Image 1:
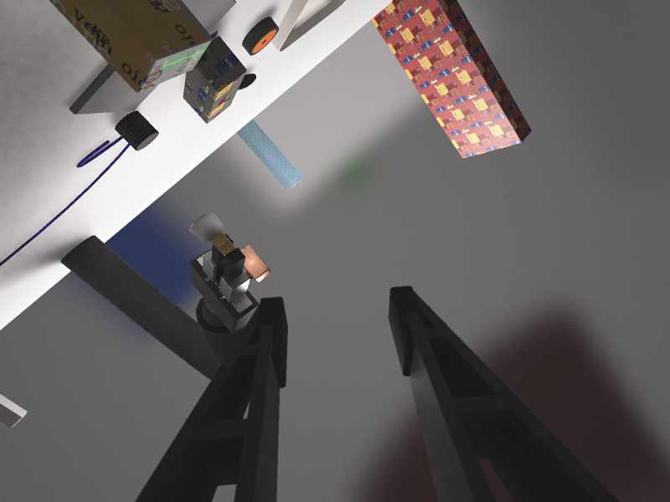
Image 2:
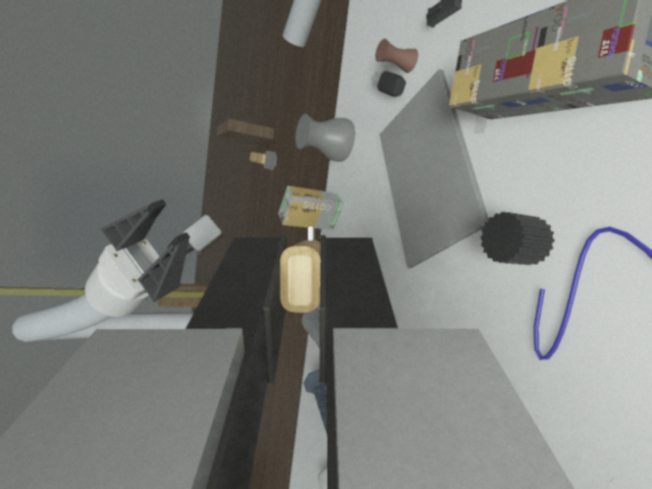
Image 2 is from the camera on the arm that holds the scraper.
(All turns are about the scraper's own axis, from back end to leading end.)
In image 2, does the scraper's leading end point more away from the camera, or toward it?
away
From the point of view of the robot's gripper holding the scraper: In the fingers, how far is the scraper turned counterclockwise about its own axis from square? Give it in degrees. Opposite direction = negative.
0
